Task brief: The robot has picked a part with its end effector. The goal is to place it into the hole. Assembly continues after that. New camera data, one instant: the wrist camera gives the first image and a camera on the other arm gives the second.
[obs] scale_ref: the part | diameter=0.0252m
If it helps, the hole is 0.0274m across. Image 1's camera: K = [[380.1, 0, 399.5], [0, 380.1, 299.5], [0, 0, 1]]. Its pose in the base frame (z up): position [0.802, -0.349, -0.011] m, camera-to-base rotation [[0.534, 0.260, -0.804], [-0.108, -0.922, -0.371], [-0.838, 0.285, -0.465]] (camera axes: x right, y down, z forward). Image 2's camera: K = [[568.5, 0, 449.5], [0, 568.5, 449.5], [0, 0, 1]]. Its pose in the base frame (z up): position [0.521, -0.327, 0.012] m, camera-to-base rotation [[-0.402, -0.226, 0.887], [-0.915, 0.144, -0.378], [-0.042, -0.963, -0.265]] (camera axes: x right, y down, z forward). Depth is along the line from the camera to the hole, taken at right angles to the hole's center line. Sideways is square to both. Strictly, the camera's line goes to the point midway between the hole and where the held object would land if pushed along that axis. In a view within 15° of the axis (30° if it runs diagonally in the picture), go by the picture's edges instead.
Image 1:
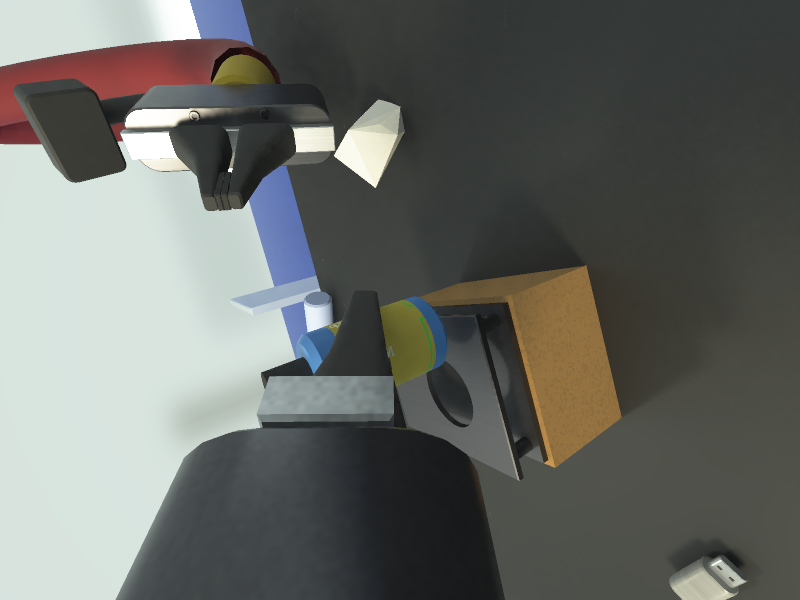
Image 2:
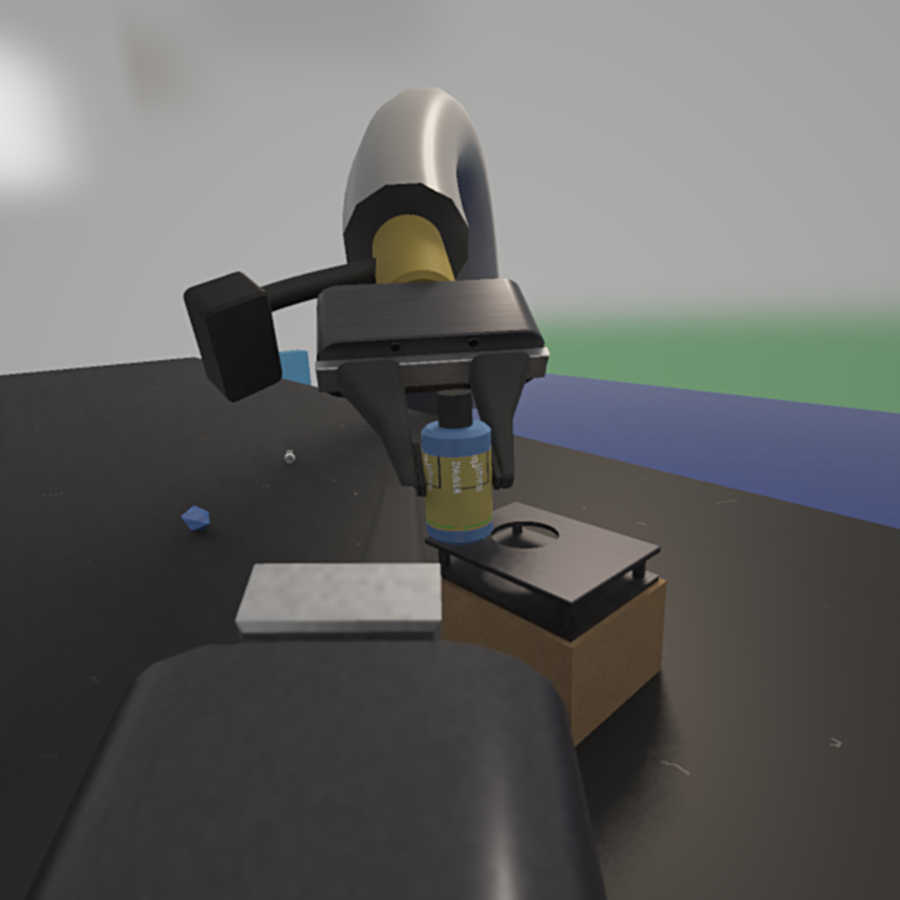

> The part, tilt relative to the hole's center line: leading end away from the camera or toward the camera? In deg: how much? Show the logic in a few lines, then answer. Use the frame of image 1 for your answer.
Leading end at [428, 330]
10 mm back along its center line: [403, 339]
If it were straight, that would be at [403, 339]
The difference has a component of 0.0 px toward the camera
At about 1.36 px/mm, that's 0.0 / 1.36 = 0.0 mm
Its rear end leans asin(0.0 / 10) = 0° that way
=> 0 deg
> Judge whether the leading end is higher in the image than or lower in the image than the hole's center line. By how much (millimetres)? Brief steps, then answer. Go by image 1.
Leading end at [428, 330], hole at [448, 392]
Gap along the axis ≈ 6.5 mm
Pushed straight in, it lands at [442, 324]
Its miss has a component of 64.4 px up in the image
Scale that way ≈ 2.8 px/mm
Offset = 64.4 / 2.8 = 23.0 mm
=> higher, 23.0 mm
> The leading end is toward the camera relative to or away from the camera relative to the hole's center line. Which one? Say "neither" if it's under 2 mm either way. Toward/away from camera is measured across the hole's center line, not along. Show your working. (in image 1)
Image 1: leading end at [428, 330], hole at [448, 392]
Image 2: leading end at [460, 533], hole at [524, 534]
Let g be the gap along the axis, d the offset away from image 1's camera, and s the offset downward in image 1
s ≈ -23.0 mm
In image 1 it looks -3.6 mm out along the axis: 0.88 g + 0.48 d + 0.04 s = -3.6
In image 2 it looks -24.6 mm across the axis (right is positive): 0.93 d + 0.38 s = -24.6
Solving: g = 6.3 mm, d = -17.1 mm
=> toward
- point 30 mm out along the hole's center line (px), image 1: [379, 427]
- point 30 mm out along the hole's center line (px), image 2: [524, 463]
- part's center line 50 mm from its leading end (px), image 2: [454, 405]
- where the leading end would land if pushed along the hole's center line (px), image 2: [460, 549]
